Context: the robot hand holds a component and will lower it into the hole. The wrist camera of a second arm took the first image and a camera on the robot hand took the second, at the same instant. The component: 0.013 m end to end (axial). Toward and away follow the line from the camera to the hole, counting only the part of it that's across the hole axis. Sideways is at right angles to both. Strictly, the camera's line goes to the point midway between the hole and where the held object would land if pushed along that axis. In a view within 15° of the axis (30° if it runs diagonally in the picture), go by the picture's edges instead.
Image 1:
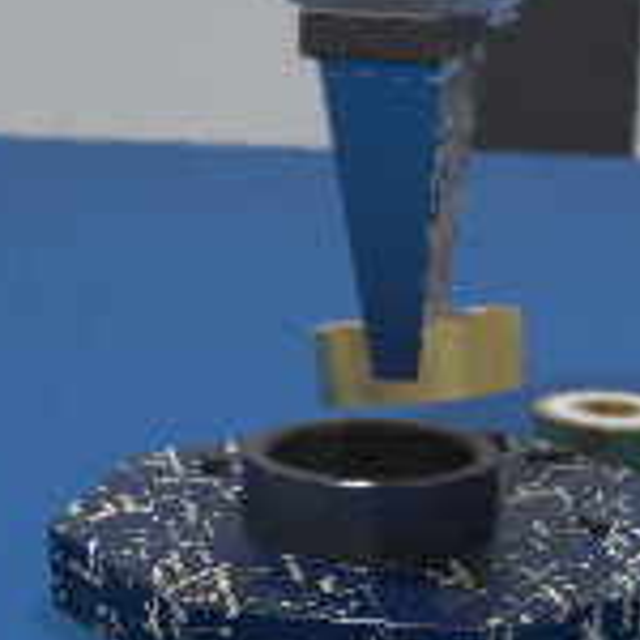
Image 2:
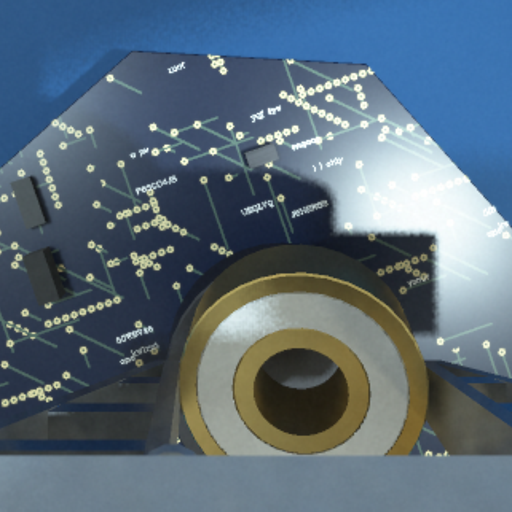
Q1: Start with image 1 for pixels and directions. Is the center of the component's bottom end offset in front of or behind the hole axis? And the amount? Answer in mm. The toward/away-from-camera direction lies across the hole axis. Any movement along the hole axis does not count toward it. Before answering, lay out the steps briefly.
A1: Image 1: leading end at (424, 393), hole at (372, 448)
Image 2: leading end at (298, 349), hole at (291, 381)
Let g be the gap along the axis, d the offset away from image 1's camera, and s the offset to the right in image 1
s ≈ 8.8 mm
In image 1 it looks 9.6 mm out along the axis: 0.96 g + 0.26 d = 9.6
In image 2 it looks 3.0 mm across the axis (right is positive): -0.97 d + 0.25 s = 3.0
Solving: g = 10.2 mm, d = -0.8 mm
Final answer: in front, 0.8 mm
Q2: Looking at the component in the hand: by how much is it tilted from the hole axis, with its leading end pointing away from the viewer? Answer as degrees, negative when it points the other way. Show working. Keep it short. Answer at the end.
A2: If it were straight, the component would be seen about 77° from end-on
It's seen about 85° from end-on
Its rear end leans 85 - 77 = 8° away from the viewer, so its leading end points toward the viewer
Final answer: -8
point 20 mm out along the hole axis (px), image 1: (373, 333)
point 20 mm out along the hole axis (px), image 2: (309, 431)
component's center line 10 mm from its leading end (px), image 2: (300, 381)
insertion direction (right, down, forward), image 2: [0.00, 0.00, 1.00]
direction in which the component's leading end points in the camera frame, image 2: [0.13, -0.16, 0.98]
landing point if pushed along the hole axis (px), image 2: (290, 331)
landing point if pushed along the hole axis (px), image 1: (423, 450)
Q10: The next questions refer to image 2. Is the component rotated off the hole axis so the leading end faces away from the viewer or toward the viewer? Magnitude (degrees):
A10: toward, 6°
